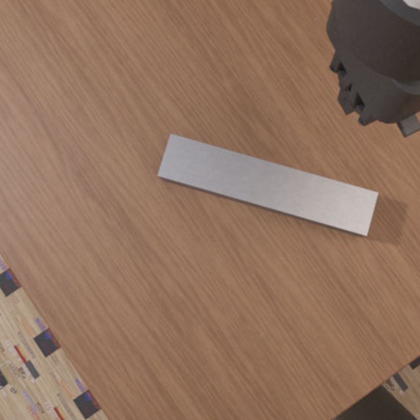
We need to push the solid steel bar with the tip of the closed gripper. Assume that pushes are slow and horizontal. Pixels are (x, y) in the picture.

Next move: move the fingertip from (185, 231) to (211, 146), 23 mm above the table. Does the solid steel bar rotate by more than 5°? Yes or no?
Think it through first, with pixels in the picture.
In the picture, it goes mostly up.
The center of mass is at (267, 186).
The push's line passes left of the center of mass.
Pushing up, left of the center of mass, turns it clockwise.
Answer: Yes
